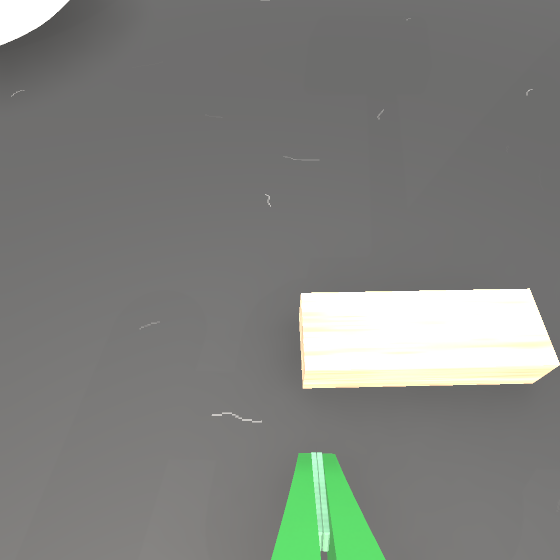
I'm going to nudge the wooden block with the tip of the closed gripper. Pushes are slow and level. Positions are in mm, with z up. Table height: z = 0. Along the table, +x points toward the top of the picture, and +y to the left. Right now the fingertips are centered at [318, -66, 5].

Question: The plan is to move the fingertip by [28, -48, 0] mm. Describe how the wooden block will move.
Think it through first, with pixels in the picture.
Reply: The push goes from [316, 460] to [458, 369].
In the picture, it goes mostly right.
The center of mass is at [416, 338]. Projected to the push's height, it's at [414, 342].
The push's line passes below the center of mass.
Pushing right, below the center of mass, turns it counterclockwise.
Answer: It slides, and turns counterclockwise by about 10° (seen from above).
